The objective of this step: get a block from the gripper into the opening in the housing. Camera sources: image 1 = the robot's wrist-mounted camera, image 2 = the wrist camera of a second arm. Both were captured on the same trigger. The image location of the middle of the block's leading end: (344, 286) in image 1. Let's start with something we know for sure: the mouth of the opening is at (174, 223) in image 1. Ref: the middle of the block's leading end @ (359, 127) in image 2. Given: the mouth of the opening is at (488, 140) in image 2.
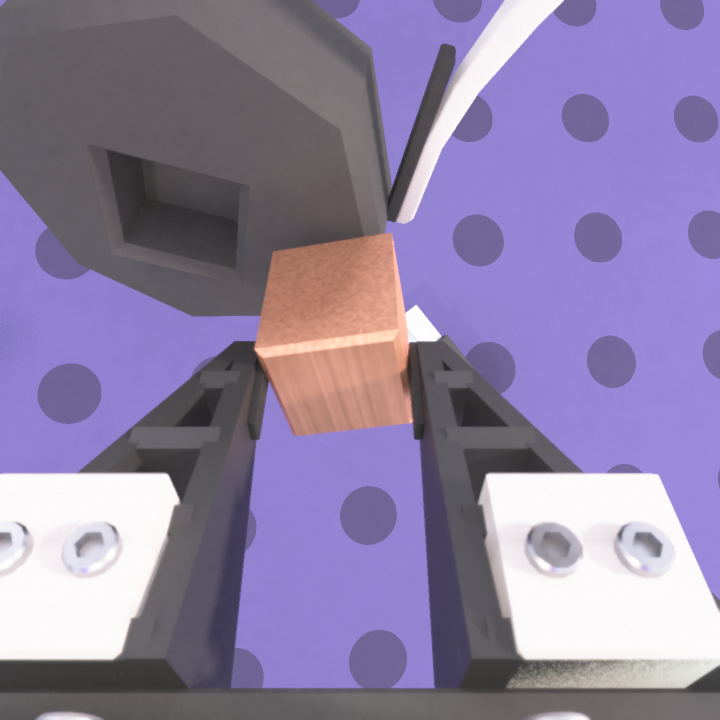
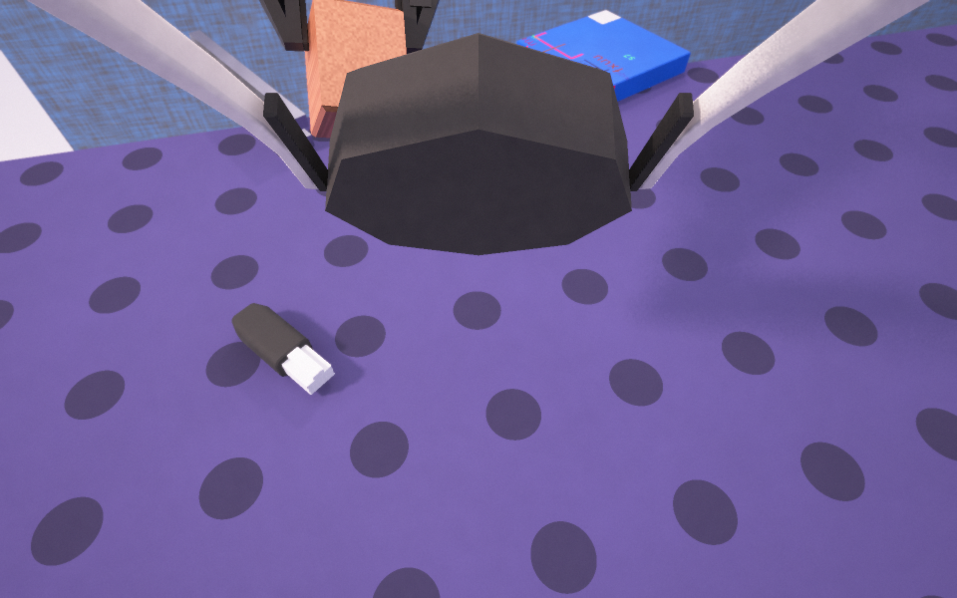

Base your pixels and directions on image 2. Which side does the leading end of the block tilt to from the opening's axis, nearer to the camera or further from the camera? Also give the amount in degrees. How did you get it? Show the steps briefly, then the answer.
Leading end at (359, 127)
20 mm back along its center line: (353, 47)
If it were straight, that would be at (362, 57)
The difference has a component of 11.1 px nearer to the camera
At about 2.7 px/mm, that's 11.1 / 2.7 = 4.1 mm
Its tail end leans asin(4.1 / 20) = 12° that way, so its leading end points further from the camera
Answer: further, 12°
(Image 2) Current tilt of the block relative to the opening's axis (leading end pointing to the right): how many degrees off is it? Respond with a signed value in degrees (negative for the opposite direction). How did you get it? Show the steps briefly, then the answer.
Leading end at (359, 127)
20 mm back along its center line: (353, 47)
If it were straight, that would be at (362, 57)
The difference has a component of 7.9 px to the left
At about 4.03 px/mm, that's 7.9 / 4.03 = 2.0 mm
Its tail end leans asin(2.0 / 20) = 6° that way, so its leading end points to the right
Answer: 6
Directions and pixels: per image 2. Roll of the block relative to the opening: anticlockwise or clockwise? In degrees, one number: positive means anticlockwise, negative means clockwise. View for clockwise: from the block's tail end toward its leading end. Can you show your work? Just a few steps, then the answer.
Across its leading end, its midline runs from (320, 125) to (395, 130)
Matched to the opening, that would run from (321, 130) to (396, 125)
So it's rolled about 24° anticlockwise
Answer: 24
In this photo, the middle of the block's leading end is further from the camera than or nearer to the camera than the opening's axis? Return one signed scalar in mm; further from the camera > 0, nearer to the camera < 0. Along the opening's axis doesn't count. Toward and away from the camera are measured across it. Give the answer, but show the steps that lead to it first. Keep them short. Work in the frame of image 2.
Image 2: leading end at (359, 127), opening at (488, 140)
Image 1: leading end at (344, 286), opening at (174, 223)
Let g be the gap along the axis, d the offset away from image 2's camera, and s the offset to the right in image 2
s ≈ -31.8 mm
In image 2 it looks 3.4 mm out along the axis: 0.87 g - 0.48 d - 0.07 s = 3.4
In image 1 it looks -3.0 mm out along the axis: 0.75 g + 0.59 d + 0.28 s = -3.0
Solving: g = 4.0 mm, d = 4.9 mm
Answer: 4.9
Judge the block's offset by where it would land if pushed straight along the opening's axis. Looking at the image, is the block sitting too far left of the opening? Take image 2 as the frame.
Yes
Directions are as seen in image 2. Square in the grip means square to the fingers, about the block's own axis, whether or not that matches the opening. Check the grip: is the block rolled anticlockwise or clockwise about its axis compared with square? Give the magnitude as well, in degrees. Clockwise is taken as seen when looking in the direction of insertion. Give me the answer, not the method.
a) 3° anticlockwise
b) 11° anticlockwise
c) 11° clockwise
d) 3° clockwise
b
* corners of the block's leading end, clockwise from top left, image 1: (280, 252), (386, 235), (401, 316), (307, 330)
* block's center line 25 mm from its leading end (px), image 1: (340, 387)
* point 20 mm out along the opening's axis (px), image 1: (136, 309)
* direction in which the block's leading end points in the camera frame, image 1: [0.00, -0.71, 0.70]
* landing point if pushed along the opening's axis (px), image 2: (358, 142)
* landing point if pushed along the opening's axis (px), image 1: (347, 269)
